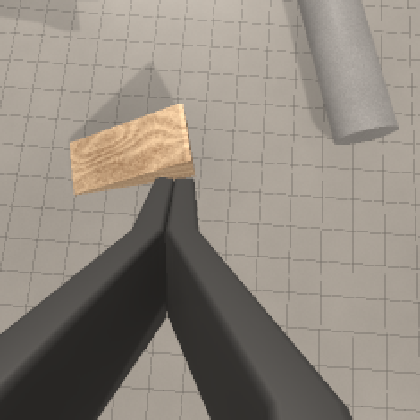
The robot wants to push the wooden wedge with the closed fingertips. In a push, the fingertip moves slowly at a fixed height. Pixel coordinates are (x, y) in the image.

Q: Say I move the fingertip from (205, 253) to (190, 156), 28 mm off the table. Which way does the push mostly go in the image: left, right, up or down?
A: up

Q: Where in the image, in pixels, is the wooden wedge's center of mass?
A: (146, 151)

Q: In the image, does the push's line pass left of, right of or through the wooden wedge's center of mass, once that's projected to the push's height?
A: Right of it

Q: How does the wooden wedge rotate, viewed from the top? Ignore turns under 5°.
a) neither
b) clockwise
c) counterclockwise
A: c
